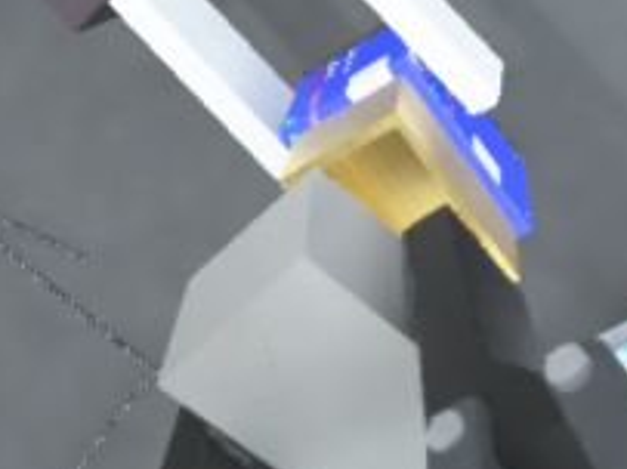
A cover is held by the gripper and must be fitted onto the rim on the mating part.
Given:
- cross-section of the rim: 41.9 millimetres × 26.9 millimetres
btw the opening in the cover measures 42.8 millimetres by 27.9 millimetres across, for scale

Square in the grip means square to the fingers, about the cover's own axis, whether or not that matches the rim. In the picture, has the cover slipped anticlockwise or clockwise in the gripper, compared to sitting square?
anticlockwise
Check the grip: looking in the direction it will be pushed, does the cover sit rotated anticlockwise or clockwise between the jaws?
It sits rotated anticlockwise between the jaws.
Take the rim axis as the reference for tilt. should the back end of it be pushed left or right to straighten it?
left
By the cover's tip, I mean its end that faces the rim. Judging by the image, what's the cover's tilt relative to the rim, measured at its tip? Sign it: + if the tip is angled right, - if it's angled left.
-6°
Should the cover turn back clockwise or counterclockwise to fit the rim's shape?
clockwise
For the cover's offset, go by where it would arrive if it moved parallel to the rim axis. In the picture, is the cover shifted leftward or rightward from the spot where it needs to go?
It's shifted leftward.
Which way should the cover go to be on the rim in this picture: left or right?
right
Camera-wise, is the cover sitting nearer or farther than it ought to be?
farther
